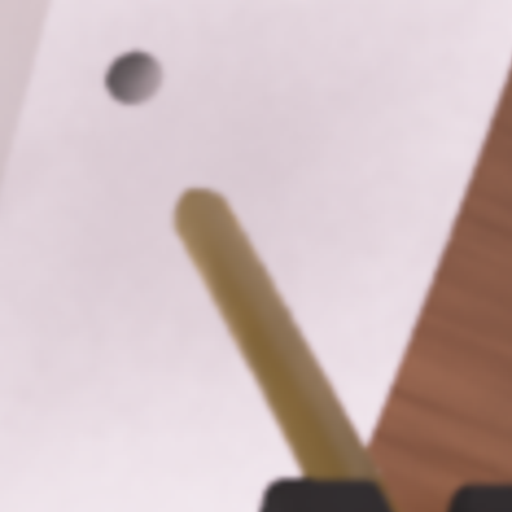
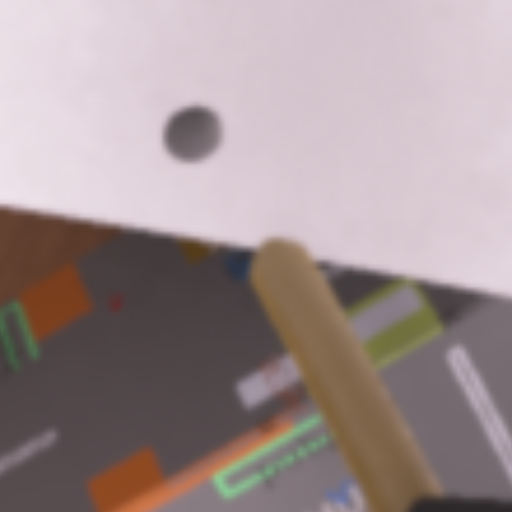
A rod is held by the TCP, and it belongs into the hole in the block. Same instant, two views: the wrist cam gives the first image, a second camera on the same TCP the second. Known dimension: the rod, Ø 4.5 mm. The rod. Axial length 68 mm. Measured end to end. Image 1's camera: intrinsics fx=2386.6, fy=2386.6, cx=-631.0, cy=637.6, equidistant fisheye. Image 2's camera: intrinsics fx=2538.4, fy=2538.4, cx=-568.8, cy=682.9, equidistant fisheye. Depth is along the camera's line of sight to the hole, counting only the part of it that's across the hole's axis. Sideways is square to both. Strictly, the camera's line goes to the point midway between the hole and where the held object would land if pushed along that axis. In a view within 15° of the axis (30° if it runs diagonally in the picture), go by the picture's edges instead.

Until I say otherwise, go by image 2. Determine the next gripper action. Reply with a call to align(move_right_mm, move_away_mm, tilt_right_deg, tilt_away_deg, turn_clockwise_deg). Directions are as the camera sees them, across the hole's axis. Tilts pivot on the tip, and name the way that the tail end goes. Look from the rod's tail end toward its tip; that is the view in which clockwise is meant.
align(-0.8, -0.6, 0, 1, 0)
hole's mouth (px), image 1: (134, 78)
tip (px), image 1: (191, 198)
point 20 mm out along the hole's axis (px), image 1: (199, 196)
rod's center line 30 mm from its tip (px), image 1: (312, 420)
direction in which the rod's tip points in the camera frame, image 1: [0.02, -0.62, 0.79]
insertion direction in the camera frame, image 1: [0.03, -0.63, 0.78]
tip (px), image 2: (271, 249)
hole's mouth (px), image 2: (193, 134)
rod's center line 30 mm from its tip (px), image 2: (396, 483)
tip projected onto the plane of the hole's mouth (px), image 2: (206, 135)
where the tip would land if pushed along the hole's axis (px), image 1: (132, 89)

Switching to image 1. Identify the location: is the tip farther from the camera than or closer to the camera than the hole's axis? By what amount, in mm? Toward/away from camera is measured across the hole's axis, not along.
farther, 1 mm

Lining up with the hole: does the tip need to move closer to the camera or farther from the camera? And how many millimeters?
closer, 1 mm
